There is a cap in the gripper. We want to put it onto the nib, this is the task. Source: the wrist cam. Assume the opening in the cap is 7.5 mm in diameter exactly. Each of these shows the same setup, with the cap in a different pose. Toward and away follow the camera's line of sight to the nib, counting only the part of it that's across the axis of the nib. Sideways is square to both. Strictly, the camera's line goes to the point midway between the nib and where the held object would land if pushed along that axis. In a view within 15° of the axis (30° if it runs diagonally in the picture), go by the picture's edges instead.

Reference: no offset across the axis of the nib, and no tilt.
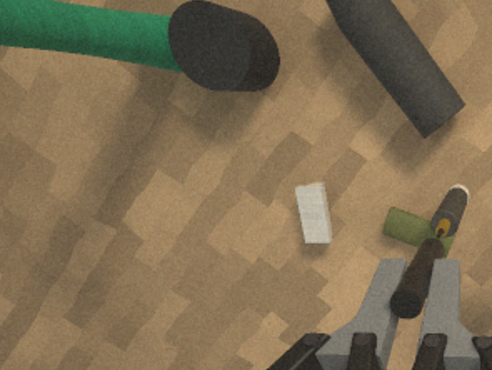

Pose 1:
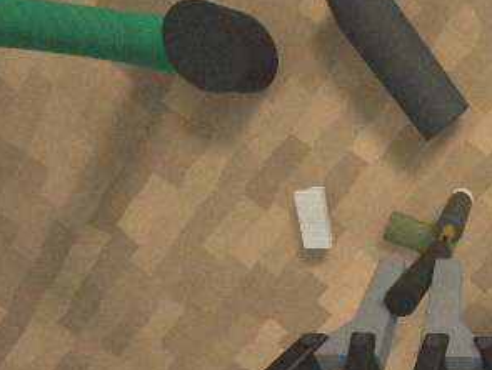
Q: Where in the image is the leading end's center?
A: x=439, y=251

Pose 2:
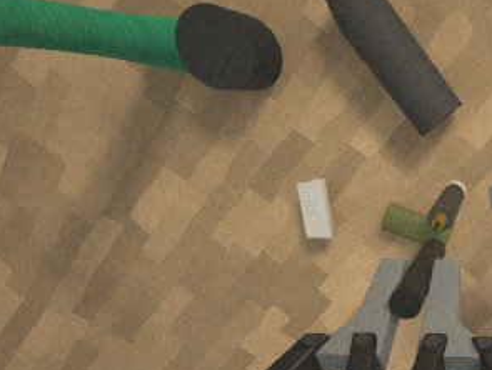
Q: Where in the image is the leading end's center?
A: x=434, y=249

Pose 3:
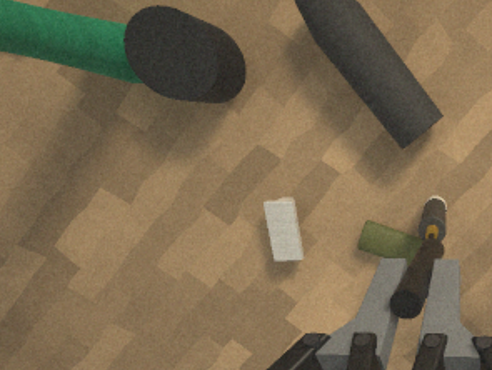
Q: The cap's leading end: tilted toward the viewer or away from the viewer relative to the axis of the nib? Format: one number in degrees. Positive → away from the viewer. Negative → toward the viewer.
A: -5
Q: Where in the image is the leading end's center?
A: x=432, y=249

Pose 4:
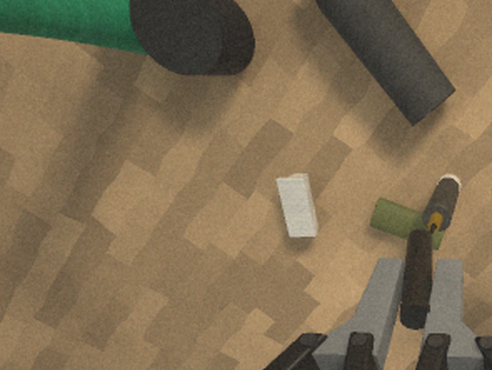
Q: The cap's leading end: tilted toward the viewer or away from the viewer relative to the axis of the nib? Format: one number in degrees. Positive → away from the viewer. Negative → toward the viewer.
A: -5
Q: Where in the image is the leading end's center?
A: x=420, y=239

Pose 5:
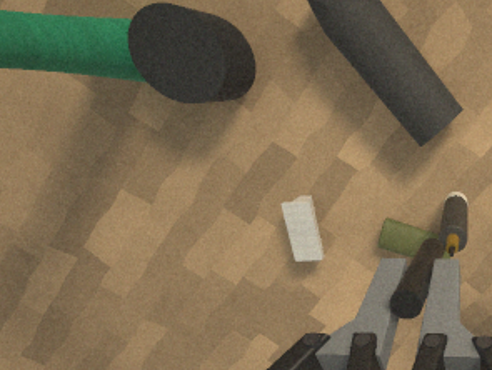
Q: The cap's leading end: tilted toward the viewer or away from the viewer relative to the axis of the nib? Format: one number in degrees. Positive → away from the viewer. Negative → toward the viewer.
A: +1
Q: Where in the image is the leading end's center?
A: x=432, y=249
